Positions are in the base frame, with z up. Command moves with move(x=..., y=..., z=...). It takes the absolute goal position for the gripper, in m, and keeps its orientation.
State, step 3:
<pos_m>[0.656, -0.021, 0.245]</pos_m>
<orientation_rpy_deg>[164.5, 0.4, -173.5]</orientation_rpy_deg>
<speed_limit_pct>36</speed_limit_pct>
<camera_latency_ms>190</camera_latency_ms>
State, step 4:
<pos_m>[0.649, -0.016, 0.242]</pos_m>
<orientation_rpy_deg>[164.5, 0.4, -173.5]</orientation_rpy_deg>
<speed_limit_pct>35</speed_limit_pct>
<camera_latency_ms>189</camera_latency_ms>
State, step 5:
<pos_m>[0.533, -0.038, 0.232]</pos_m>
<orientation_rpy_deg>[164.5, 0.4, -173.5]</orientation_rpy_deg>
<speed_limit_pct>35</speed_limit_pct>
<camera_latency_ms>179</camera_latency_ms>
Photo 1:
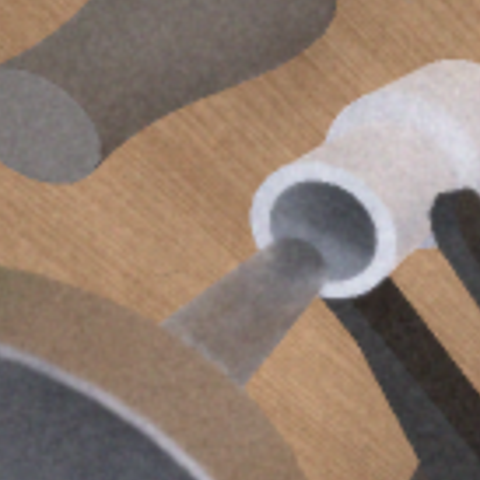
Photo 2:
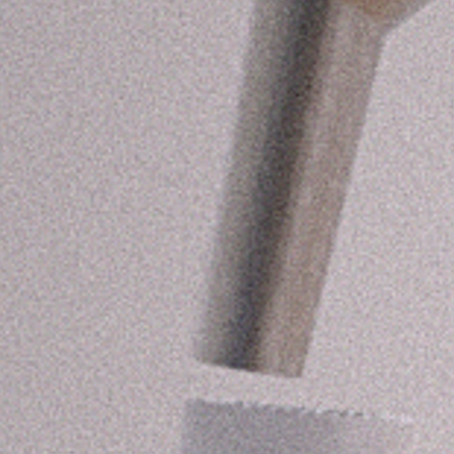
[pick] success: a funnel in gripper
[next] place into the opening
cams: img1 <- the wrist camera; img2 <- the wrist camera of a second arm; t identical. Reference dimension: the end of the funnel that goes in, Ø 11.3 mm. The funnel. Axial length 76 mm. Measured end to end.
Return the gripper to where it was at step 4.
move(x=0.649, y=-0.016, z=0.242)
